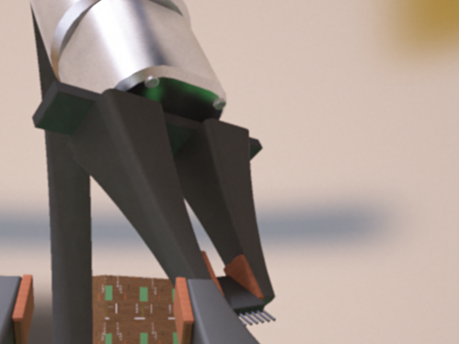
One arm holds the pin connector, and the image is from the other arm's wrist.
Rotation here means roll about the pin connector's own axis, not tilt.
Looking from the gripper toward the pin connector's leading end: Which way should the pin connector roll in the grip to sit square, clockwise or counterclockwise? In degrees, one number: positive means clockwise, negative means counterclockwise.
-9

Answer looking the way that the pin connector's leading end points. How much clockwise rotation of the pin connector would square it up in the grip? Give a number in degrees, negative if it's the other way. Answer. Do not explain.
-9

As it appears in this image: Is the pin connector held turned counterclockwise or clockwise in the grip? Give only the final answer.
Counterclockwise
